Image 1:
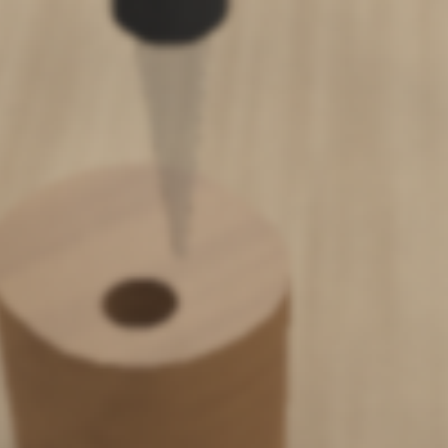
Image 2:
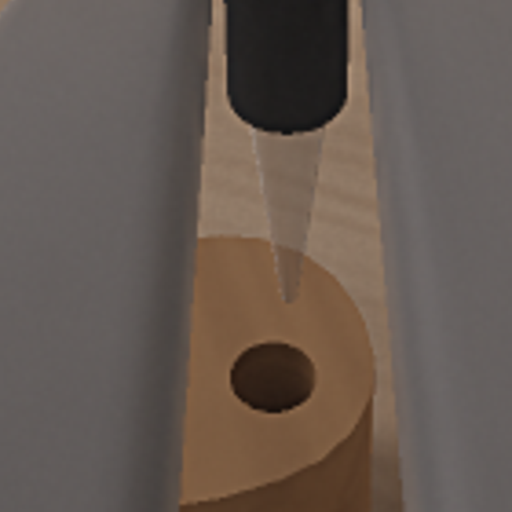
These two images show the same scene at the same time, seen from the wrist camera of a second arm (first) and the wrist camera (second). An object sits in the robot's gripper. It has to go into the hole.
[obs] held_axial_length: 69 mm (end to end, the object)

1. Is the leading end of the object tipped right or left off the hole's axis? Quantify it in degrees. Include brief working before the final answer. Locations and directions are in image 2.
Leading end at (289, 297)
30 mm back along its center line: (286, 18)
If it were straight, that would be at (286, 18)
The difference has a component of 0.0 px right
At about 14.25 px/mm, that's 0.0 / 14.25 = 0.0 mm
Its back end leans asin(0.0 / 30) = 0° that way
Answer: 0°

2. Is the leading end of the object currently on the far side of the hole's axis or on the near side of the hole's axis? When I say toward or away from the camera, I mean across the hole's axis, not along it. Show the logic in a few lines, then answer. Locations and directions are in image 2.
Image 2: leading end at (289, 297), hole at (273, 376)
Image 1: leading end at (180, 253), hole at (139, 302)
Let g be the gap along the axis, d the offset away from image 2's camera, and s the offset to the right in image 2
s ≈ 1.4 mm
In image 2 it looks 6.1 mm out along the axis: 0.61 g + 0.79 d - 0.01 s = 6.1
In image 1 it looks 3.7 mm across the axis (right is positive): 0.97 d + 0.25 s = 3.7
Solving: g = 5.6 mm, d = 3.5 mm
Answer: Far side

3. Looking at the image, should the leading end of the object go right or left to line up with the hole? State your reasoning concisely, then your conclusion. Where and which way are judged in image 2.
Leading end at (289, 297), hole at (273, 376)
Gap along the axis ≈ 5.6 mm
Pushed straight in, it lands at (289, 342)
Its miss has a component of 17.2 px right
Scale that way ≈ 12.43 px/mm
Offset = 17.2 / 12.43 = 1.4 mm
Answer: Left

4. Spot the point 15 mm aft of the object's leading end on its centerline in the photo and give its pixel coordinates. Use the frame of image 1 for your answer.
(173, 102)

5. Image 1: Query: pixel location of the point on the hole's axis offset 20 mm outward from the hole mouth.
(126, 108)

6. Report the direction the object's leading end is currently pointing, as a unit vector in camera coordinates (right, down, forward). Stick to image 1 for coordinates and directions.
[0.02, 0.68, 0.73]

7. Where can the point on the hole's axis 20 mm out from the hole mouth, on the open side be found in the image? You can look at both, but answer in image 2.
(270, 206)

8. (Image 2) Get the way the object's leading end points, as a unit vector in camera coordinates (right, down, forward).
[0.02, 0.78, 0.62]

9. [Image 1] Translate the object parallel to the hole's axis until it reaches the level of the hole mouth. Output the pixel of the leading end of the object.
(182, 304)
